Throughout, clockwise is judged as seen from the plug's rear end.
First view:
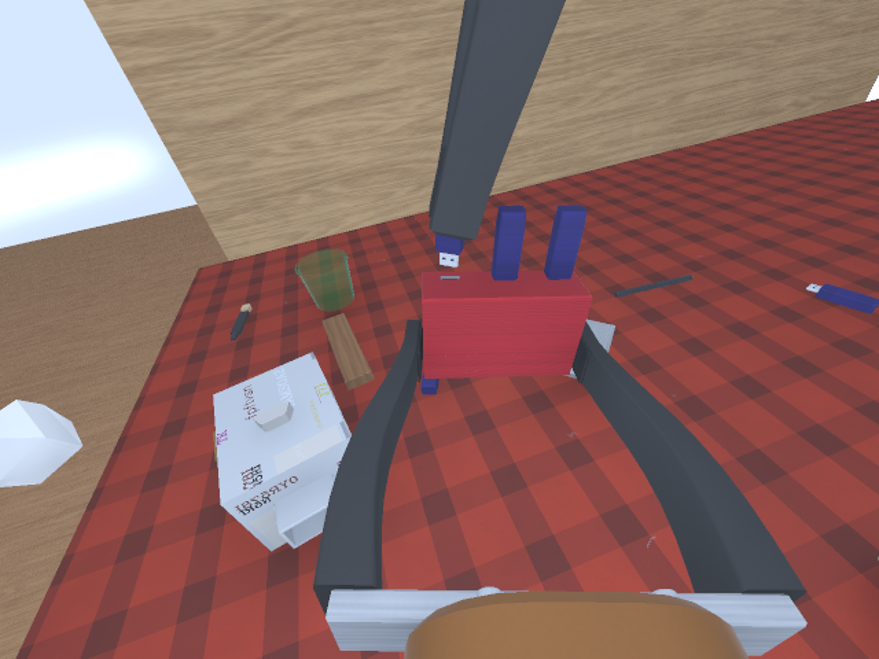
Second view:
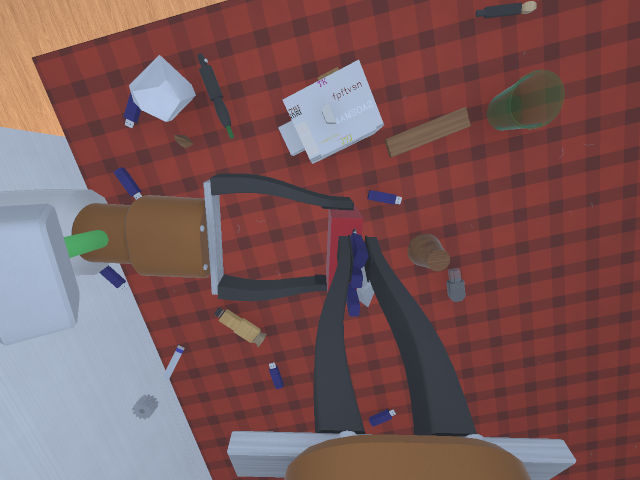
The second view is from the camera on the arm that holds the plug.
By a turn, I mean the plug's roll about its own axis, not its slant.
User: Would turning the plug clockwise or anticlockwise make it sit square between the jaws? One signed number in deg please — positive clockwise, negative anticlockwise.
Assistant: -19.0
